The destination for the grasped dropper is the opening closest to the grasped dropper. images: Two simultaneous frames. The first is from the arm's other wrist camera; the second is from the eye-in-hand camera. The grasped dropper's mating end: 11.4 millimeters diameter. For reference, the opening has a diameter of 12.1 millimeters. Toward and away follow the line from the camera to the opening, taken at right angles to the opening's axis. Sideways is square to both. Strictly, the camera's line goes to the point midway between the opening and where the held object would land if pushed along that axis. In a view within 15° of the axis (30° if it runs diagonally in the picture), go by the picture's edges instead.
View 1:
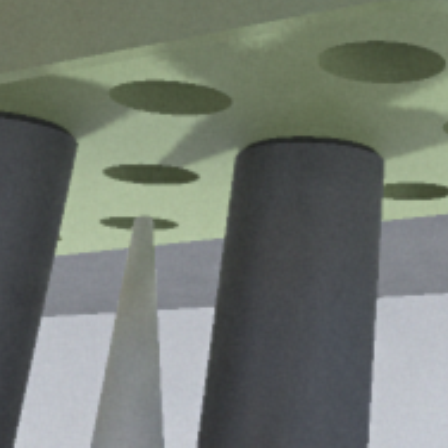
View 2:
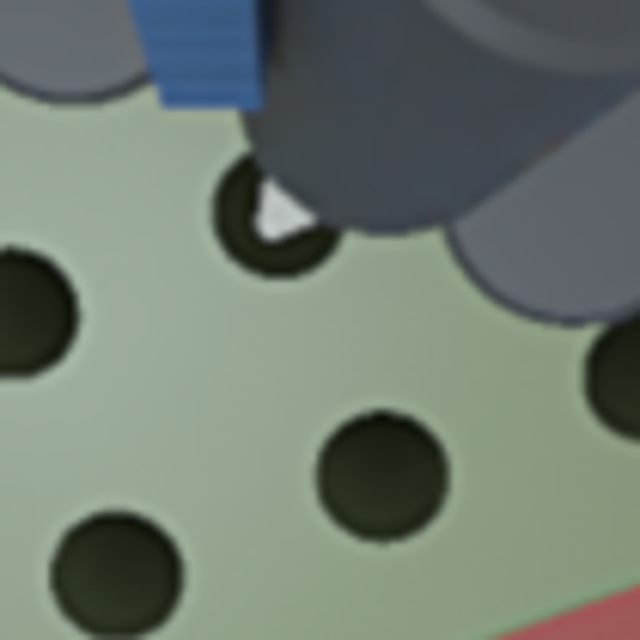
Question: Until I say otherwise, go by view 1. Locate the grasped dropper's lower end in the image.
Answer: (143, 220)
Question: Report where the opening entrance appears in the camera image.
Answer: (151, 174)
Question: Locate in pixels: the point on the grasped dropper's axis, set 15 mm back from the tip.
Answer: (135, 333)
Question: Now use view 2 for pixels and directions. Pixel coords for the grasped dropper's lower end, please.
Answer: (272, 223)
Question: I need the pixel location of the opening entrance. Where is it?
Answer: (279, 212)
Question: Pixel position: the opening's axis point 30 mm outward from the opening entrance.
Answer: (236, 287)
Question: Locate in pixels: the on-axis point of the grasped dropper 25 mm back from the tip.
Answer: (319, 166)
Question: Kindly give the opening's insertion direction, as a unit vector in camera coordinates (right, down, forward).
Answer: [0.00, -0.06, 1.00]
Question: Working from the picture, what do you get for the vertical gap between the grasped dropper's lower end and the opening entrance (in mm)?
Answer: 5.8
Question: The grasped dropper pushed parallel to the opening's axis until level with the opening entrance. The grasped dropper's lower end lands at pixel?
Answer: (279, 211)
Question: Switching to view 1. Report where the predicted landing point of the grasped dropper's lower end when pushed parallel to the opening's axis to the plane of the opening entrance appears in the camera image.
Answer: (151, 174)
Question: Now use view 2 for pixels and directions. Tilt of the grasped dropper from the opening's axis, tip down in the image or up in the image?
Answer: down
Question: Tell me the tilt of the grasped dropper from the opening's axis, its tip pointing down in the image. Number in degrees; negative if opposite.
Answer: +19
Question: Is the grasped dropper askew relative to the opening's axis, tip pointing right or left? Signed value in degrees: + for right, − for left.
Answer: -13
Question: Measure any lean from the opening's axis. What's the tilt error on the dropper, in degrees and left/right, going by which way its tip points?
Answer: 13° left
